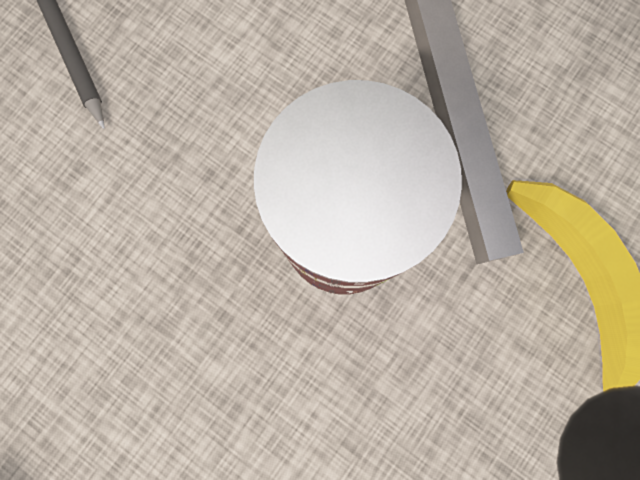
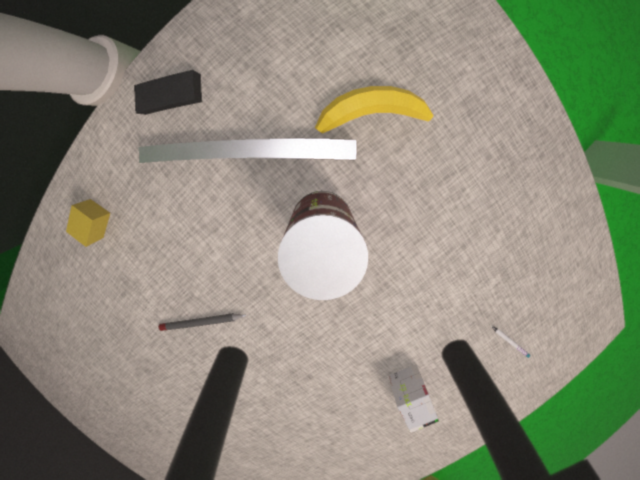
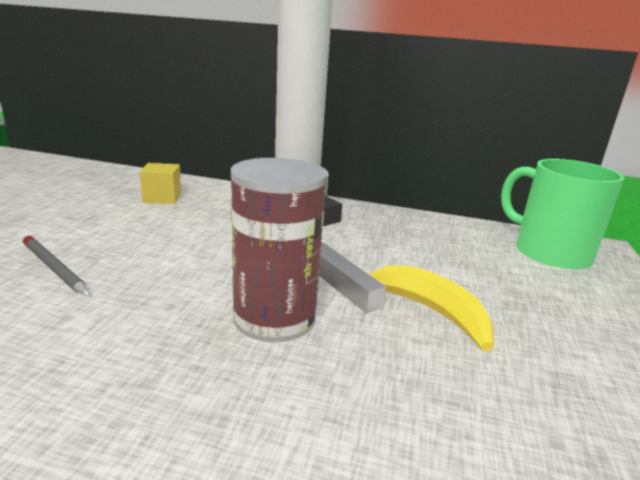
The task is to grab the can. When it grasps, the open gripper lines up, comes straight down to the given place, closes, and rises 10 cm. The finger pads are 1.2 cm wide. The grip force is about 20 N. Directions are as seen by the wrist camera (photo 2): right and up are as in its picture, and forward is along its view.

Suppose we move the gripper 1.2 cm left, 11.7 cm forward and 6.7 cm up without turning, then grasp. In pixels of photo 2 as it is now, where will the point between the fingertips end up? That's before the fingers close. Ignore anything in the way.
(318, 215)

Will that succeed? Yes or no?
No

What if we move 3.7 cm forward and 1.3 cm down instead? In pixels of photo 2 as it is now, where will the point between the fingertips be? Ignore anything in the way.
(340, 355)

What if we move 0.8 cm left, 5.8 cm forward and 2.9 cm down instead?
(324, 366)

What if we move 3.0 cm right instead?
(417, 354)

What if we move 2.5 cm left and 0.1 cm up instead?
(286, 355)

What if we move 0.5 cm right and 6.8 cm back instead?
(396, 467)

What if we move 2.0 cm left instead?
(297, 358)

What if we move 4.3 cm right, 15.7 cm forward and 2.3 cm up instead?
(379, 267)

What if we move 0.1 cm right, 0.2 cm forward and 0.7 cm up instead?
(349, 341)
